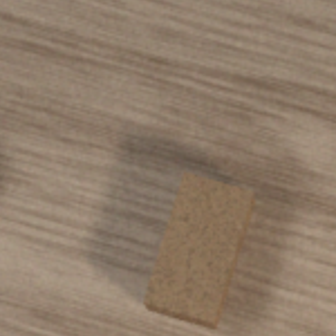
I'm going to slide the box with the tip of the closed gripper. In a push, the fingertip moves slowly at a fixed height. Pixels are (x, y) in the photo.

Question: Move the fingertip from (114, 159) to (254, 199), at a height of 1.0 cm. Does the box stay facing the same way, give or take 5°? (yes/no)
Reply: no
